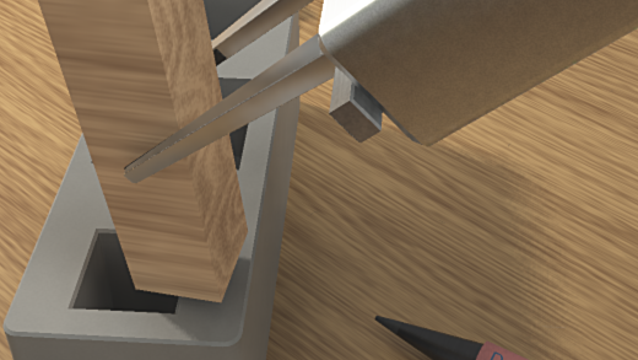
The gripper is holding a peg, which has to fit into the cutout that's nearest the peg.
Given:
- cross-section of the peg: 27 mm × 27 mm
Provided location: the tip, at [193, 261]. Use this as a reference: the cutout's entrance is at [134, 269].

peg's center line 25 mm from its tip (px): [179, 208]
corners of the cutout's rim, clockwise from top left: [98, 230], [192, 235], [174, 311], [71, 306]
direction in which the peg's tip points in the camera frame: [0.06, 0.75, 0.66]
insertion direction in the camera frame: [-0.02, 0.80, 0.60]
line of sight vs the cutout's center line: 42 degrees
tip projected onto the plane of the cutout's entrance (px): [195, 271]

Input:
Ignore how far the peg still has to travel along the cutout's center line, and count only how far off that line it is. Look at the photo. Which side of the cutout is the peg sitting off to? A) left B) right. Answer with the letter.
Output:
B

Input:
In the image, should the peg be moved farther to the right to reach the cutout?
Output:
No

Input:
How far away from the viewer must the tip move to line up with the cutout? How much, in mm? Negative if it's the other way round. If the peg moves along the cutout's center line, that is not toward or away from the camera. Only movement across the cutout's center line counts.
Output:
+5

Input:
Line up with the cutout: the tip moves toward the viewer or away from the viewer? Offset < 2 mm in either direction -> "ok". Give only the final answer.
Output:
away

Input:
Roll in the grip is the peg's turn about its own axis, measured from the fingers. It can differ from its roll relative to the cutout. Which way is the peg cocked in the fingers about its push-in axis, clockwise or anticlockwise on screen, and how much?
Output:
clockwise, 8°

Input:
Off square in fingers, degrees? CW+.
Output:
+8°

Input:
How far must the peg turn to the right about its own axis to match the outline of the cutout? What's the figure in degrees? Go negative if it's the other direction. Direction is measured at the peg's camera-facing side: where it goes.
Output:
+10

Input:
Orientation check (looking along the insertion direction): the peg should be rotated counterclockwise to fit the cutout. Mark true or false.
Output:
True

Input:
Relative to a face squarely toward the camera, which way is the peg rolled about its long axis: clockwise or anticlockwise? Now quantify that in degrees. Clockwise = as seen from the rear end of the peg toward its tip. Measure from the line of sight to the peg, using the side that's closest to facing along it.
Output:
31 degrees clockwise

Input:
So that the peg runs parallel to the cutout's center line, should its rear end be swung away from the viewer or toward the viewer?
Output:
away

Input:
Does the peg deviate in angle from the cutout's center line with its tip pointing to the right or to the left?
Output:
right

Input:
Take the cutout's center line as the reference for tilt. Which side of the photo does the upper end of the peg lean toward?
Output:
The left.
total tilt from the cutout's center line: 6 degrees
